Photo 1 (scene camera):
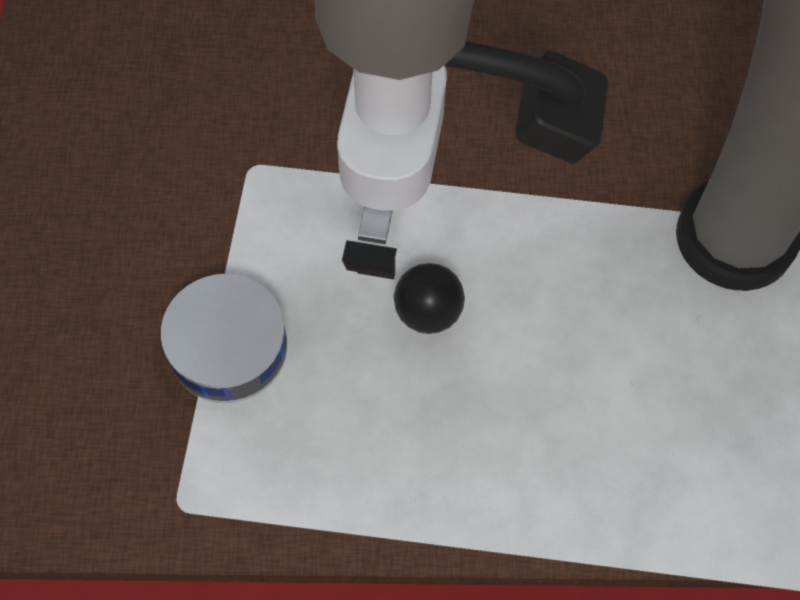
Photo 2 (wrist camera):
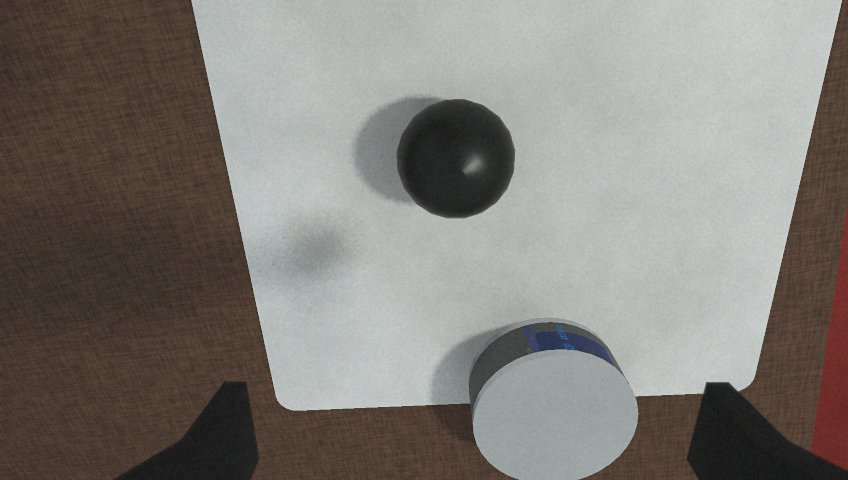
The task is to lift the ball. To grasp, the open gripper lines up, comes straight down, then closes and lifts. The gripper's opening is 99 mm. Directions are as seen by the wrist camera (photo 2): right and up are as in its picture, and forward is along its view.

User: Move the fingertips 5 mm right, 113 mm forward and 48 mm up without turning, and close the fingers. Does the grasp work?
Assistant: No.

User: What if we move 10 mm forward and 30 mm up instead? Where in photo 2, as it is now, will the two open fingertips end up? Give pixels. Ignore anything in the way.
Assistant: [266, 285] and [673, 285]

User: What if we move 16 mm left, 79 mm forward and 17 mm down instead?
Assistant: [280, 392] and [542, 392]

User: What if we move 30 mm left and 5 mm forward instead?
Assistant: [133, 414] and [557, 415]

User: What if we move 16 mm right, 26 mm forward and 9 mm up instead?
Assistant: [342, 355] and [703, 355]
